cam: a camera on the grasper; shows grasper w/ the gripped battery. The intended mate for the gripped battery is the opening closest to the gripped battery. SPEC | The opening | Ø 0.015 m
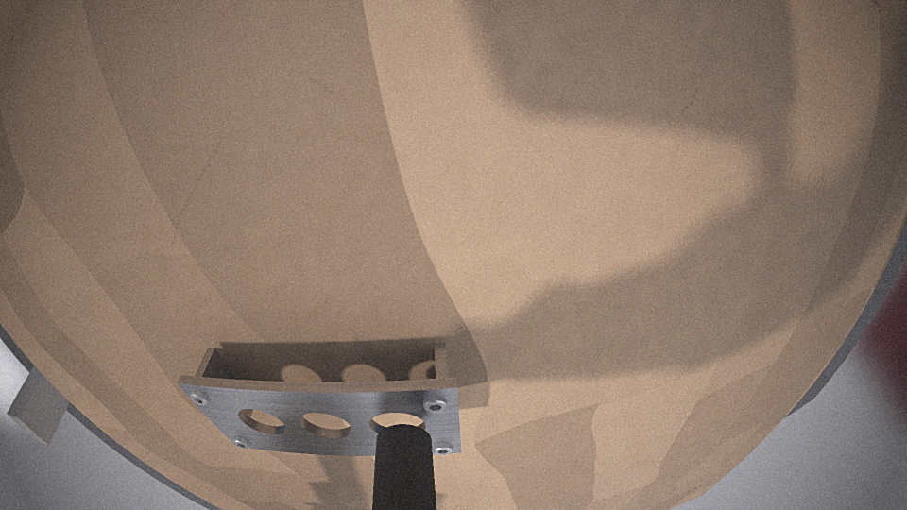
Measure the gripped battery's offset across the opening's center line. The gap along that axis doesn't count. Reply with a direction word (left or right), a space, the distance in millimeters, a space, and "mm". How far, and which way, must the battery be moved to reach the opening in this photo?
left 1.7 mm

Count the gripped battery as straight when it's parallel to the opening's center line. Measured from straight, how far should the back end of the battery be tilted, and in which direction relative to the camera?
11°, away from the camera
